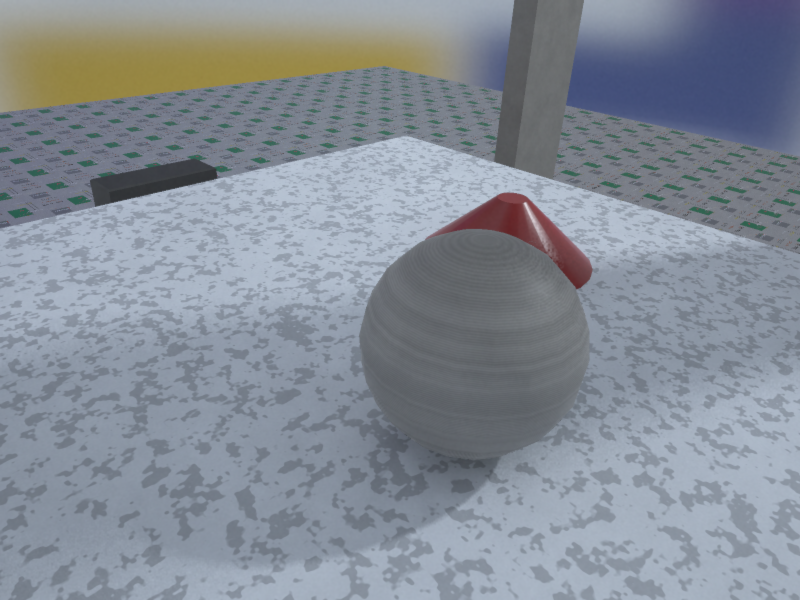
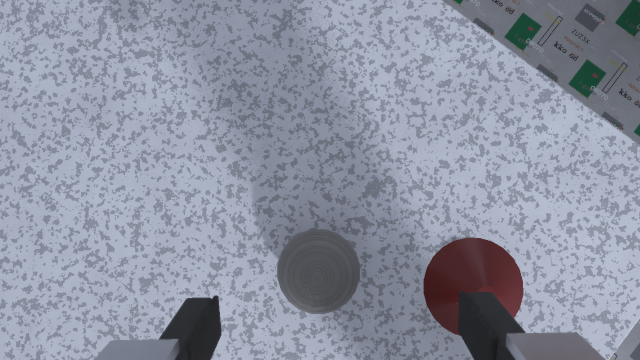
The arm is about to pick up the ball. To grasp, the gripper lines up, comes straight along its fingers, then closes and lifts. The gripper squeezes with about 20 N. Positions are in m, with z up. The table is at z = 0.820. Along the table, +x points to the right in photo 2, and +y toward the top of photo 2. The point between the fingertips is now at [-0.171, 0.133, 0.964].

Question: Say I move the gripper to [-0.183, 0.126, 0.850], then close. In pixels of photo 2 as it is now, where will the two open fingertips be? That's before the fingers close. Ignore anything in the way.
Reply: [245, 280] and [386, 277]

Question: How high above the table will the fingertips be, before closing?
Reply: 0.030 m

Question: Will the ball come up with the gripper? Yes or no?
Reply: Yes

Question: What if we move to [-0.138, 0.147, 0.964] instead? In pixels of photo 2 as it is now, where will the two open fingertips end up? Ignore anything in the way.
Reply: [301, 278] and [540, 274]

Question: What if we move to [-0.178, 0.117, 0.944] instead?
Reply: [215, 340] and [429, 337]
